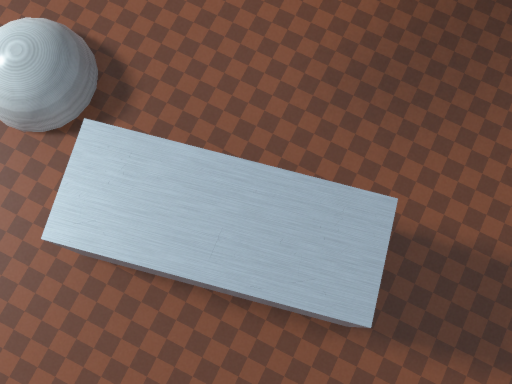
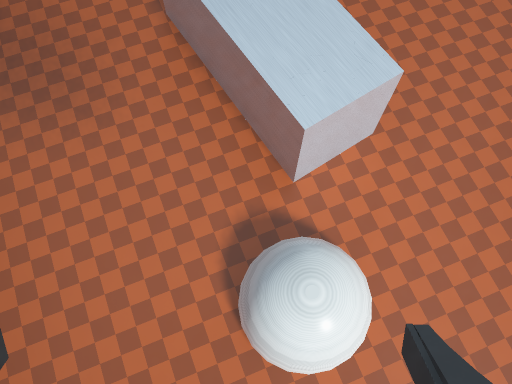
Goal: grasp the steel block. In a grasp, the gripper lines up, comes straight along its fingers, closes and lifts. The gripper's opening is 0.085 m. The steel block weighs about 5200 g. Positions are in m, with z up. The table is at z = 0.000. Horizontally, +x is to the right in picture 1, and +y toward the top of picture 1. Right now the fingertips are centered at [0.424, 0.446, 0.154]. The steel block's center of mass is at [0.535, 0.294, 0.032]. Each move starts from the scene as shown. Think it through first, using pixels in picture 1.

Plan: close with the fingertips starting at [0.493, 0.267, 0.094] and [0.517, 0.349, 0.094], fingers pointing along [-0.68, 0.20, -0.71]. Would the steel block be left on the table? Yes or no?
Open fingertips: [115, 269] and [179, 88]
Their height above the table: 0.094 m
Way in: clear.
Between the pads: nothing. They close 0.037 m to the side of it.
Answer: Yes

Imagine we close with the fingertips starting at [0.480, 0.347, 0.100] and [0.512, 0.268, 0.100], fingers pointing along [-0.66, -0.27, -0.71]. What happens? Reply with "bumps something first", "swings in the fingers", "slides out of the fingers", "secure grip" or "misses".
Open fingertips: [94, 86] and [159, 265]
Their height above the table: 0.100 m
Way in: clear.
Between the pads: nothing. They close 0.045 m short of it.
Answer: misses
